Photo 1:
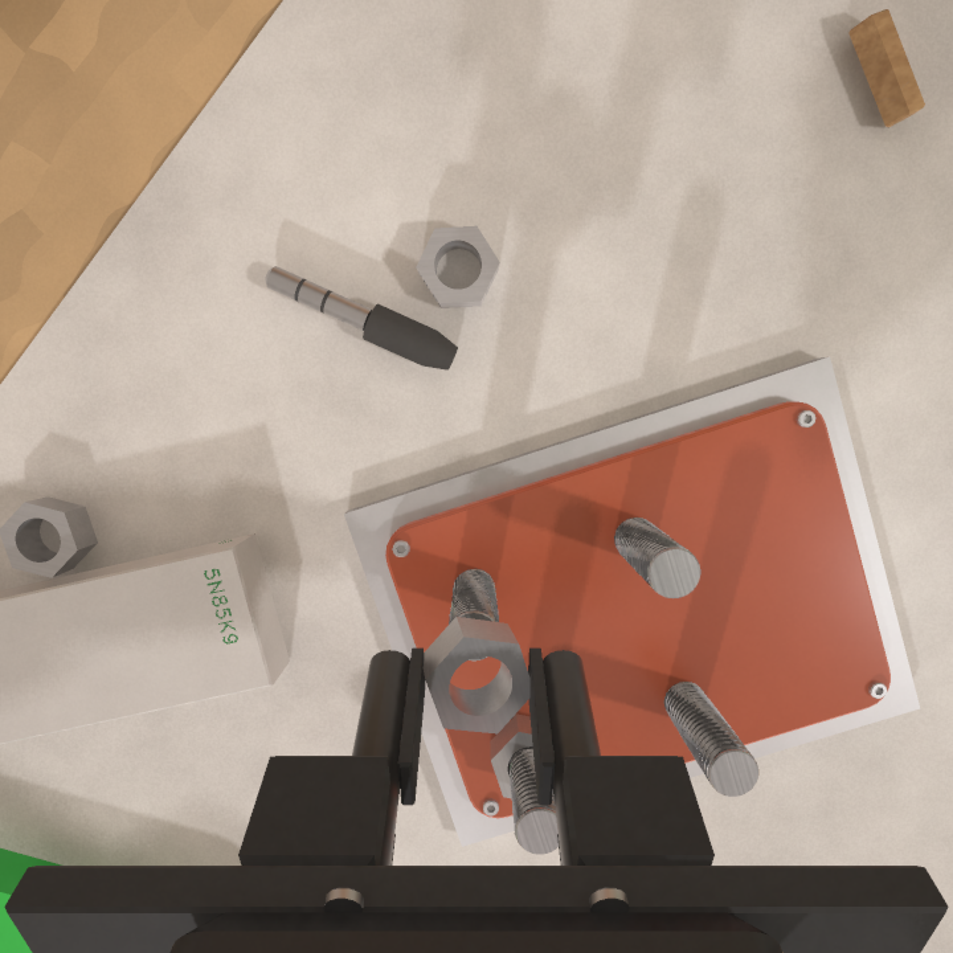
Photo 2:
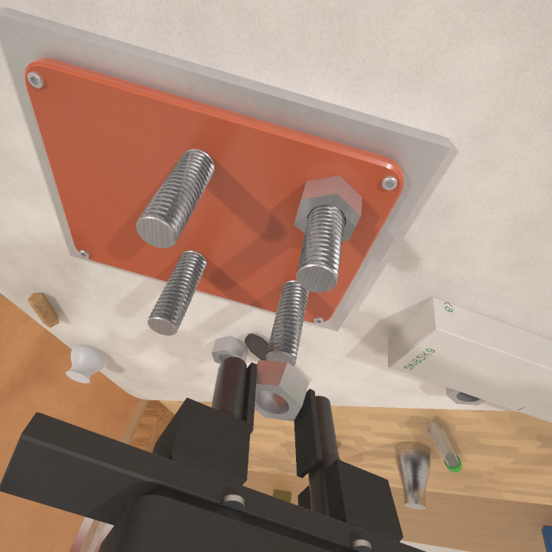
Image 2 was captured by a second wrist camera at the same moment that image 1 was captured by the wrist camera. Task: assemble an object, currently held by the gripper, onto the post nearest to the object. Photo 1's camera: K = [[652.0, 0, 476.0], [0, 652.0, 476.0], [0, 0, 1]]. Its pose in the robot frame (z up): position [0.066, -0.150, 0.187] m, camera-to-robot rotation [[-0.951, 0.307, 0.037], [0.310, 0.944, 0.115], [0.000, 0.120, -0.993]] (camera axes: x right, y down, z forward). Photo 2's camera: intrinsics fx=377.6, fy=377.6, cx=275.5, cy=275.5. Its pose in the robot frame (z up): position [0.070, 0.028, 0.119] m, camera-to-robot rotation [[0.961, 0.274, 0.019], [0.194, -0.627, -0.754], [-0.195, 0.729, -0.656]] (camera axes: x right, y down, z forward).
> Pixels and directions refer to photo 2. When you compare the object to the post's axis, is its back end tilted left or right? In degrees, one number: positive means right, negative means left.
-7.6

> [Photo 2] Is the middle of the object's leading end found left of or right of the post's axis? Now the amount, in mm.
1.3 mm right

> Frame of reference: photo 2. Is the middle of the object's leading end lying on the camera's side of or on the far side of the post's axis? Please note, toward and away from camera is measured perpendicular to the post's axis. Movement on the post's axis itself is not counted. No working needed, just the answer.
Camera's side

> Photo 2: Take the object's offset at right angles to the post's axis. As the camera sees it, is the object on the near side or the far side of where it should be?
the near side

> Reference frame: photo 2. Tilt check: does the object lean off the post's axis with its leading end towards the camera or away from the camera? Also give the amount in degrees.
7.8 degrees away

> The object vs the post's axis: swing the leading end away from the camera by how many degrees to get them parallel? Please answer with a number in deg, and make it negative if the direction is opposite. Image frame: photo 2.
-7.8

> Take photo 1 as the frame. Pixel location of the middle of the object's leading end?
(472, 662)

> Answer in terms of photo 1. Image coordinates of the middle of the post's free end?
(473, 636)

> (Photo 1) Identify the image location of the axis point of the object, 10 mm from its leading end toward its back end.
(480, 685)

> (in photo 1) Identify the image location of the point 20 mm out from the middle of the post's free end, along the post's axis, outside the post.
(473, 674)

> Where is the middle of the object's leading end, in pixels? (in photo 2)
(280, 378)

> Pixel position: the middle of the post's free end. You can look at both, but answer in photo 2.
(280, 360)

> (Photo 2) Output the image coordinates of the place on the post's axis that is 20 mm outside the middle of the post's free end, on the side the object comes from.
(269, 411)

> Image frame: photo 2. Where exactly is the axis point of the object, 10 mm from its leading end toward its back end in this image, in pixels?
(271, 402)

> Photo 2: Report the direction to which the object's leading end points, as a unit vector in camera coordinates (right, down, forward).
[0.31, -0.60, 0.74]

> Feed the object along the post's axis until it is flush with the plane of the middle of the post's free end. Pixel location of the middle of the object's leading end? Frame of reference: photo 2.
(284, 358)

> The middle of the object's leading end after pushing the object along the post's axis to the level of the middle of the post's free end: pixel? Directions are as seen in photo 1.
(472, 647)

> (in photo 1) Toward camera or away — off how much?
2.5 mm away from the camera.

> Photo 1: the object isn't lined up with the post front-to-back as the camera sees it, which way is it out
back, away from the camera
